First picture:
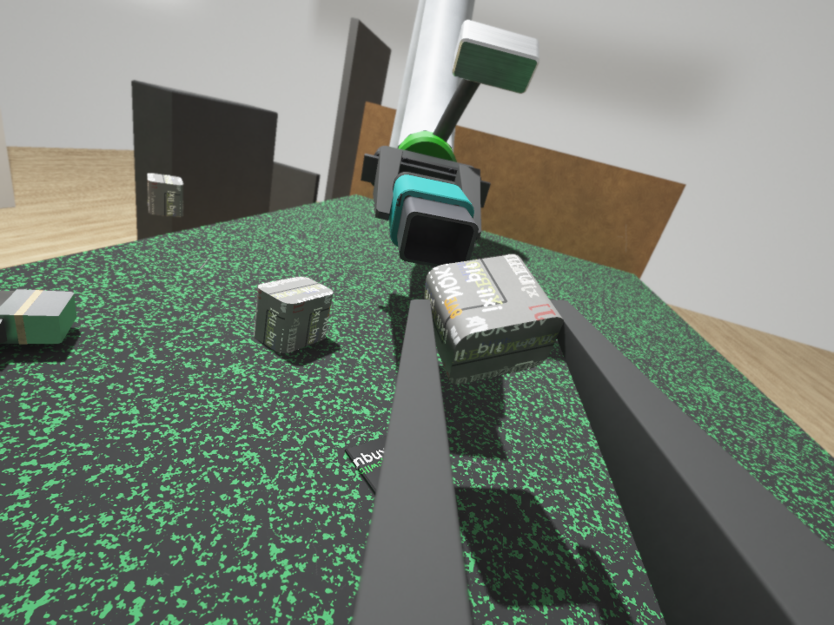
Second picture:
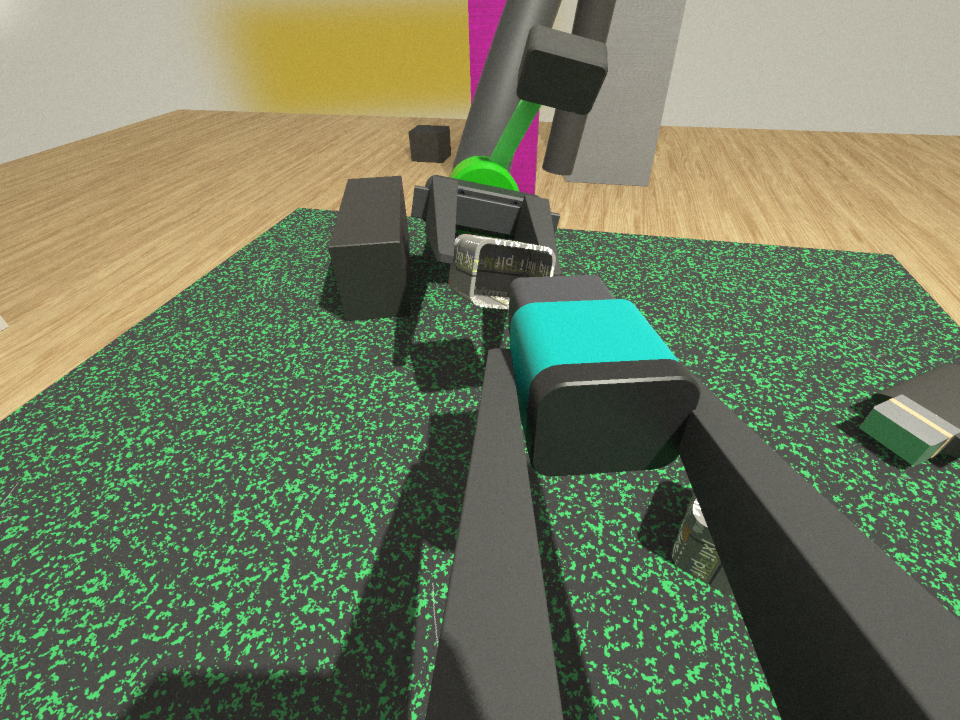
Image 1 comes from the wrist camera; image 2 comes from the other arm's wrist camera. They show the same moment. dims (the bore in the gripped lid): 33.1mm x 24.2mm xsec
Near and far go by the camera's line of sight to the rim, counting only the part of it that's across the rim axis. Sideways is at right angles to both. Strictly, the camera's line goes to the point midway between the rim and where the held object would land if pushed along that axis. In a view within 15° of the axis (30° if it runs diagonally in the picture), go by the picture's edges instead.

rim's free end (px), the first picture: (438, 242)
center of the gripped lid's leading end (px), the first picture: (470, 287)
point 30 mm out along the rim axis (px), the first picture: (449, 271)
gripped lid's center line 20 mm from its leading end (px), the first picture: (492, 327)
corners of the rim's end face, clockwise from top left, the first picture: (408, 210), (480, 224), (466, 271), (397, 260)
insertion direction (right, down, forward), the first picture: [-0.08, -0.50, 0.86]
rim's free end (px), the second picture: (553, 306)
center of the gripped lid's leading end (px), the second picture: (513, 277)
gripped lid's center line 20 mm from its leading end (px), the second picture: (495, 270)
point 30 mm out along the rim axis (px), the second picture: (537, 272)
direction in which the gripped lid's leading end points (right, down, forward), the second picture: [0.34, 0.30, -0.89]
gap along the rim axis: 34 mm
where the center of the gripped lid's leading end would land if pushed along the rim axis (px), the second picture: (528, 316)
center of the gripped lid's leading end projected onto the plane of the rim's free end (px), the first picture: (455, 253)

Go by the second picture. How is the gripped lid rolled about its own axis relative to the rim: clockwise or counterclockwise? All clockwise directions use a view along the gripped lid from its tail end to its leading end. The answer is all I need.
counterclockwise

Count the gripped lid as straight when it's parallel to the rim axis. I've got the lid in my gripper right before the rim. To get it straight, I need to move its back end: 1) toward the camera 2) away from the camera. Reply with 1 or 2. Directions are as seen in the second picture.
1

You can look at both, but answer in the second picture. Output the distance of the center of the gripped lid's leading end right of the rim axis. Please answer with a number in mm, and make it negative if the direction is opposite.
-9

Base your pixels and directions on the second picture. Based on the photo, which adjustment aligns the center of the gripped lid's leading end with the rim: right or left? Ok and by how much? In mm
9 mm right

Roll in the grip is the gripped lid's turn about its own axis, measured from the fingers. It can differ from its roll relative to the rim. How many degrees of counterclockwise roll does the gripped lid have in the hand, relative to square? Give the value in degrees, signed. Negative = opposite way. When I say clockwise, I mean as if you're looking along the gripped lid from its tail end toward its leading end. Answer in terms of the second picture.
-2
